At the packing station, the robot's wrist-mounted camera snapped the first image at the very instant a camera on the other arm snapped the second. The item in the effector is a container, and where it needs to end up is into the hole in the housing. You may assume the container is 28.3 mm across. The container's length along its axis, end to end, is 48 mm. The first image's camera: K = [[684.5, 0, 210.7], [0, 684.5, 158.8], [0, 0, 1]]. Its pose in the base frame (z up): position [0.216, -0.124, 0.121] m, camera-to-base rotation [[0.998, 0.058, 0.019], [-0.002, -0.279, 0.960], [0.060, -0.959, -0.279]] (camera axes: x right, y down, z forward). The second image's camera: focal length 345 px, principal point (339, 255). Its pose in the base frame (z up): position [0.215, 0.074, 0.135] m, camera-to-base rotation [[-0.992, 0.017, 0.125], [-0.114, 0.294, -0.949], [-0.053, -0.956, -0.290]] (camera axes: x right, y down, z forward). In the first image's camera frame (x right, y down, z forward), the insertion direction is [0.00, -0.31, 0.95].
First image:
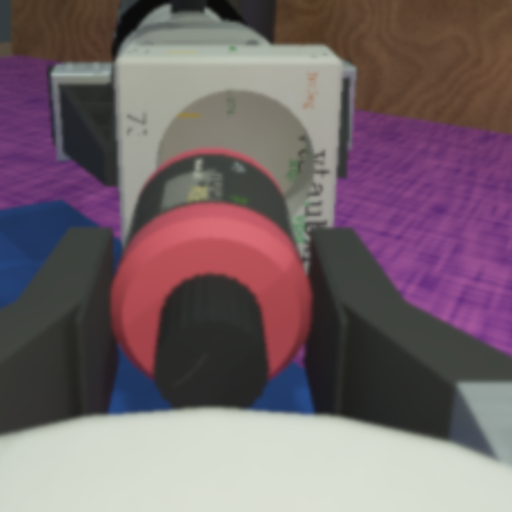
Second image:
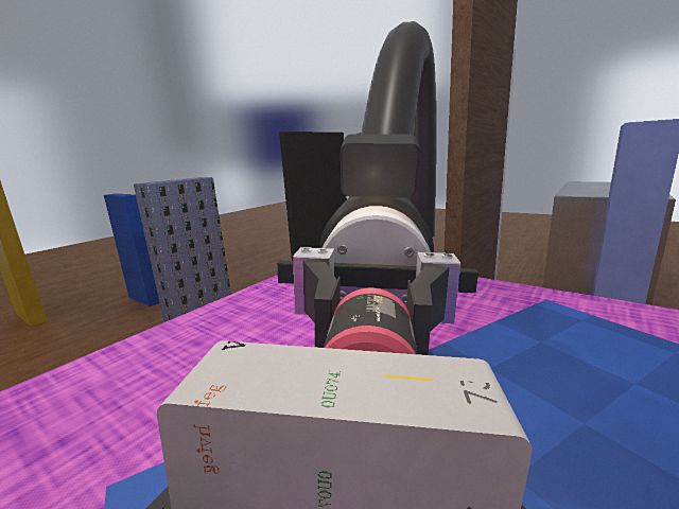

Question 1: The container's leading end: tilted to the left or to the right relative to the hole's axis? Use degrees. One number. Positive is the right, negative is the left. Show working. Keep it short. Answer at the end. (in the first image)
Leading end at (211, 217)
30 mm back along its center line: (211, 297)
If it were straight, that would be at (211, 297)
The difference has a component of 0.0 px to the left
At about 6.89 px/mm, that's 0.0 / 6.89 = 0.0 mm
Its back end leans asin(0.0 / 30) = 0° that way
=> 0

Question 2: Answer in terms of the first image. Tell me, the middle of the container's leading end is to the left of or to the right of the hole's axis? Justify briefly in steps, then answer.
Leading end at (211, 217), hole at (235, 167)
Gap along the axis ≈ 25.5 mm
Pushed straight in, it lands at (211, 172)
Its miss has a component of 24.5 px to the left
Scale that way ≈ 4.5 px/mm
Offset = 24.5 / 4.5 = 5.4 mm
=> left
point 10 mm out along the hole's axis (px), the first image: (237, 183)
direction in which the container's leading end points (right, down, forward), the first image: [0.00, -0.31, 0.95]
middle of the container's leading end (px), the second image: (368, 383)
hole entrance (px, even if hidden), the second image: (336, 456)
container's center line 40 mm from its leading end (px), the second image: (371, 317)
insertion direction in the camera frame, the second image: [-0.12, 0.27, -0.96]
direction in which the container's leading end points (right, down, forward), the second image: [-0.12, 0.27, -0.96]
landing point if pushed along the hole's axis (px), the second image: (363, 463)

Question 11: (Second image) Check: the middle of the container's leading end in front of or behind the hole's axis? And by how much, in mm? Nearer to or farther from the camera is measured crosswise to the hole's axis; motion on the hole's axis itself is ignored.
behind, 0.7 mm

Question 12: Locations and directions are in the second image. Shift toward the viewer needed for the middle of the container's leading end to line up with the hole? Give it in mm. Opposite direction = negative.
0.7

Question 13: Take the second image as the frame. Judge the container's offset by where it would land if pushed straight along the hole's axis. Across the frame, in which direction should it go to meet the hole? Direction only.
left
